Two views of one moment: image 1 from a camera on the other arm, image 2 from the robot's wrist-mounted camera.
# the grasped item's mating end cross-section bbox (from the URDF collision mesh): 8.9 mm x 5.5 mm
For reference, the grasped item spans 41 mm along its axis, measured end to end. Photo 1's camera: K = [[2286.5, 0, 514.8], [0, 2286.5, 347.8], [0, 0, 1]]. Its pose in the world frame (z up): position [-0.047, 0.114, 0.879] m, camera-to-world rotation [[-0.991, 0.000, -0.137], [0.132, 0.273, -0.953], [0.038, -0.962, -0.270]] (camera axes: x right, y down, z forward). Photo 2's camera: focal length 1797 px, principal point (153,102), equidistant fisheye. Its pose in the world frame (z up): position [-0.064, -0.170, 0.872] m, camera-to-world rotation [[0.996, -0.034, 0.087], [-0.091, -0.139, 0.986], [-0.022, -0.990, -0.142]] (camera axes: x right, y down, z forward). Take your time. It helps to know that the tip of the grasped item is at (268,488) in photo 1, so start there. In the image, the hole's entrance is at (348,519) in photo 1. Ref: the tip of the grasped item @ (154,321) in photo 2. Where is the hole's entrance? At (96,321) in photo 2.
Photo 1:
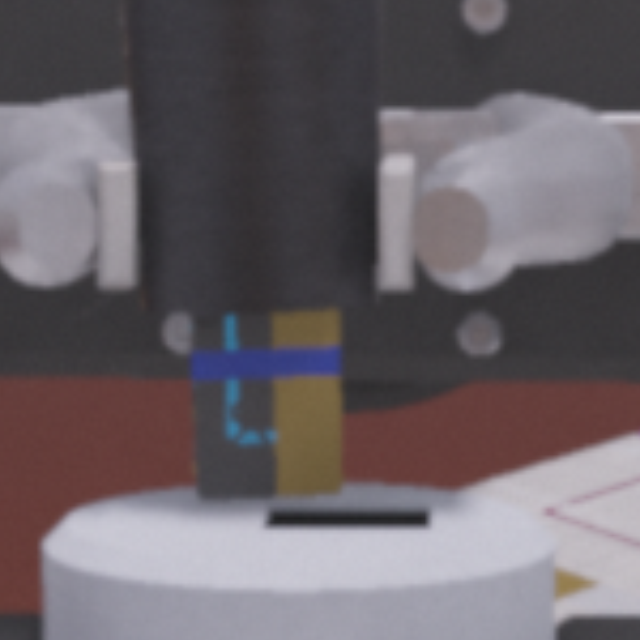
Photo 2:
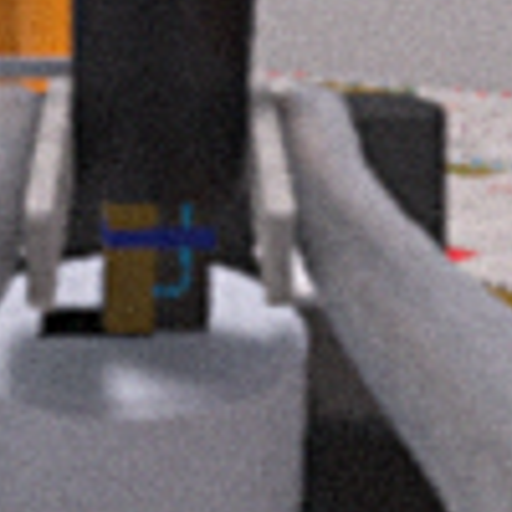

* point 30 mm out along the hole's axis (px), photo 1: (352,26)
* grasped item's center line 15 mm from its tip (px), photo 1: (260,250)
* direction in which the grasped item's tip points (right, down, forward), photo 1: [0.01, 0.99, 0.17]
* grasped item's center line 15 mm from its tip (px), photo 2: (159,153)
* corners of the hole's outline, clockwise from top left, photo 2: (41,304), (154,304), (154,337), (36,337)
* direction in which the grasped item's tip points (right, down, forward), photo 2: [-0.02, 0.97, 0.25]
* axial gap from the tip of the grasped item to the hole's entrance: 1.4 mm
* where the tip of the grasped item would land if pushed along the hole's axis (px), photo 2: (154,335)
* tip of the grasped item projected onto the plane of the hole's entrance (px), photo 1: (268,510)
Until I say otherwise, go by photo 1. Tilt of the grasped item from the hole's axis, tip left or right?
right
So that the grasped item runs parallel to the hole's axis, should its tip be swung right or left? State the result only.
left
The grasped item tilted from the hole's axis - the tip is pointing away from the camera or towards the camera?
away
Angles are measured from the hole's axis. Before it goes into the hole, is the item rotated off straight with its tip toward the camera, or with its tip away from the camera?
It's rotated with its tip away from the camera.
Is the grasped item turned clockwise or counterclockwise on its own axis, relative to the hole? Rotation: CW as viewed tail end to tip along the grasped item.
counterclockwise
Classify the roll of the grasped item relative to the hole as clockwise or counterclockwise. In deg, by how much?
7 degrees counterclockwise
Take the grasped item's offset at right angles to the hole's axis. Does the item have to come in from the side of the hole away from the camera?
Yes
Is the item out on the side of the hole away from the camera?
Yes
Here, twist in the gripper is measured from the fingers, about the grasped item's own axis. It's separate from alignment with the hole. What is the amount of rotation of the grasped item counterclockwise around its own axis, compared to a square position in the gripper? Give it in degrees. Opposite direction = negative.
7
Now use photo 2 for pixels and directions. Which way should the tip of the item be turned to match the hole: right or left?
Right
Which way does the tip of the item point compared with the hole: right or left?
Left
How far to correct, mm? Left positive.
5.1 mm
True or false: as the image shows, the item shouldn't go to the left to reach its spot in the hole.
False
